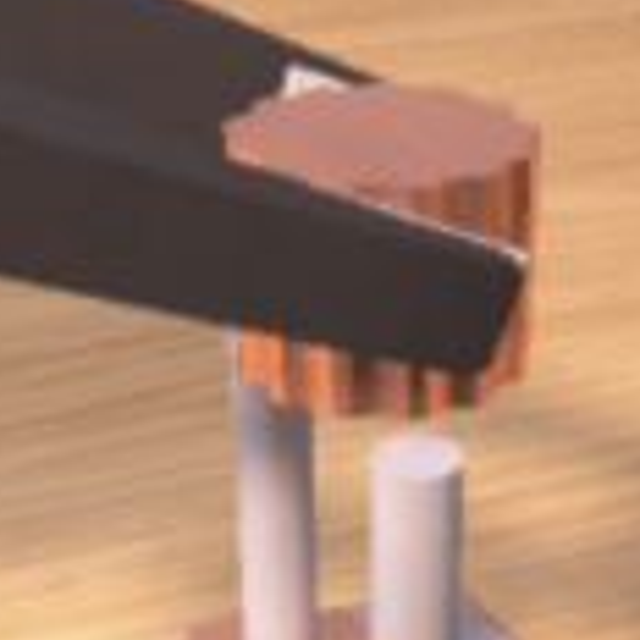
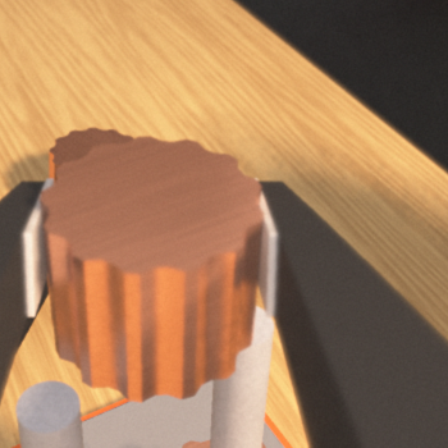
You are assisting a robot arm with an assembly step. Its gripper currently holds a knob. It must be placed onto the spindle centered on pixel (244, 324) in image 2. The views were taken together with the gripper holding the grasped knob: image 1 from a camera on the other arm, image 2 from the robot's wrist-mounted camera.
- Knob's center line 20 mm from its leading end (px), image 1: (383, 153)
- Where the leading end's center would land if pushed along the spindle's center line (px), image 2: (153, 339)
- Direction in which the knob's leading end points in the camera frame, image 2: [0.00, 0.84, 0.55]
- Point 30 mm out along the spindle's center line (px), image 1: (421, 139)
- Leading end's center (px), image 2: (153, 320)
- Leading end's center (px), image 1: (383, 352)
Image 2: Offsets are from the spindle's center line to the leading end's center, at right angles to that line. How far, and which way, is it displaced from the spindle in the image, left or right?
13 mm left
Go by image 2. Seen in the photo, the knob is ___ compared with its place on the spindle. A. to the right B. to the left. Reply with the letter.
B
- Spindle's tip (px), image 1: (418, 455)
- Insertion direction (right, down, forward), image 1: [-0.03, 0.84, 0.54]
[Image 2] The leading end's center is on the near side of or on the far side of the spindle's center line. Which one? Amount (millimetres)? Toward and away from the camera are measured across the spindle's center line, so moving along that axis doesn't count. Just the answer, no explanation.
Near side, 4 mm
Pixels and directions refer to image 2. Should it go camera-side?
No.
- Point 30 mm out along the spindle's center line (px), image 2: (257, 158)
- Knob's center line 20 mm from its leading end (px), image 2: (152, 210)
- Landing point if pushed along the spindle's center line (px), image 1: (383, 388)
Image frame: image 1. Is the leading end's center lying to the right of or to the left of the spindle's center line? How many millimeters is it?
Left, 3 mm
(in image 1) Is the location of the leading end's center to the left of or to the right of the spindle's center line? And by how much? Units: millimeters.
Left, 3 mm
